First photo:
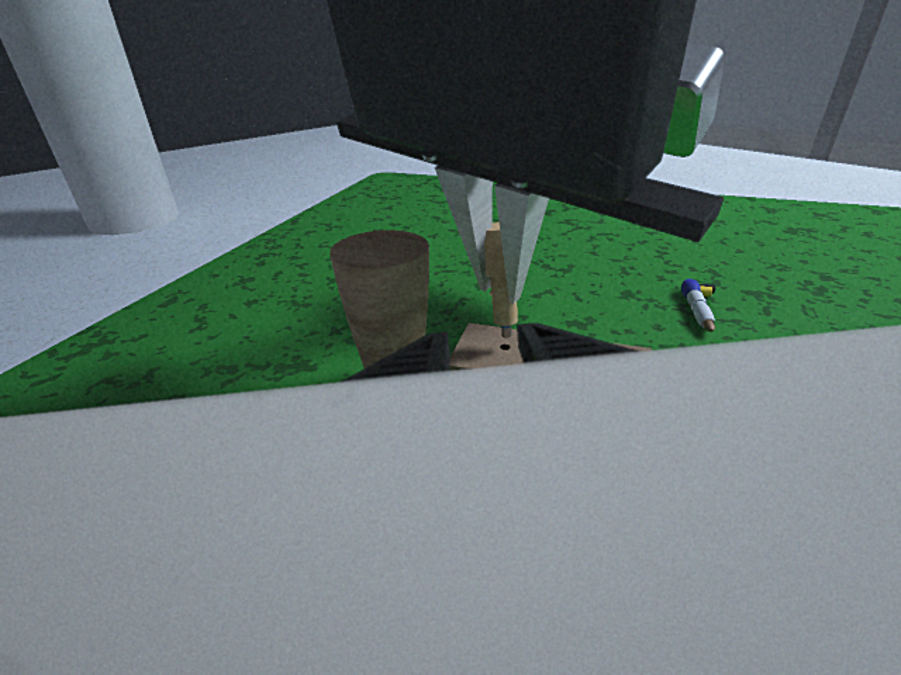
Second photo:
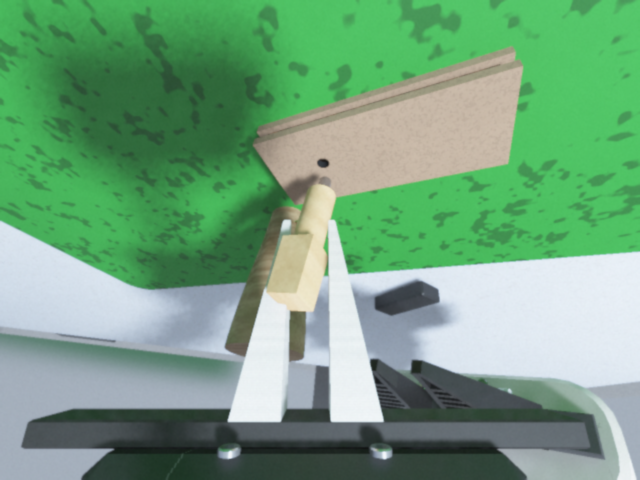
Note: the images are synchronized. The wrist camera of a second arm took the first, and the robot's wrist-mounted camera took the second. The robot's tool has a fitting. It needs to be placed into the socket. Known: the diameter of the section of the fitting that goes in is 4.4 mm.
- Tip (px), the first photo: (506, 335)
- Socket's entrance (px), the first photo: (505, 347)
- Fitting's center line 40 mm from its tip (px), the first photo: (500, 243)
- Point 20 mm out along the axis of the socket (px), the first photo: (506, 306)
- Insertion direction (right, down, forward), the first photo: [0.02, 0.84, 0.54]
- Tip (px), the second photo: (325, 180)
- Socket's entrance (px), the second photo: (323, 163)
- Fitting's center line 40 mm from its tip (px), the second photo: (296, 280)
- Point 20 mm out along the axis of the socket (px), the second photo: (318, 206)
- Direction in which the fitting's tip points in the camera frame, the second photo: [0.22, -0.81, 0.55]
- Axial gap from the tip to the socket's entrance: 7 mm
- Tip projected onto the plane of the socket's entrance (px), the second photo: (327, 166)
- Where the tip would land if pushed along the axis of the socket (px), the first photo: (506, 349)

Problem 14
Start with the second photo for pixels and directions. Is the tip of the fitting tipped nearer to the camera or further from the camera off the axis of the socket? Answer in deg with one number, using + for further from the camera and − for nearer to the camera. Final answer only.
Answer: 0.9

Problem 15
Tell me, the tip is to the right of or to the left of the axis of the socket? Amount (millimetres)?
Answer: Right, 2 mm

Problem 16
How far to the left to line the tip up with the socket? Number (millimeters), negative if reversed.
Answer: 2

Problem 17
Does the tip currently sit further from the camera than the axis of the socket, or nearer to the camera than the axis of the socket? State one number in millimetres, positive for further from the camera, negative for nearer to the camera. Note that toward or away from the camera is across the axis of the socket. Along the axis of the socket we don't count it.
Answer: 1

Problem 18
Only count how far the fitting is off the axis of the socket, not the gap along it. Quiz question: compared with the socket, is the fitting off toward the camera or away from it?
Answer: Away from it

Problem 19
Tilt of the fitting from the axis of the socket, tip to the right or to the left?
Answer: Right
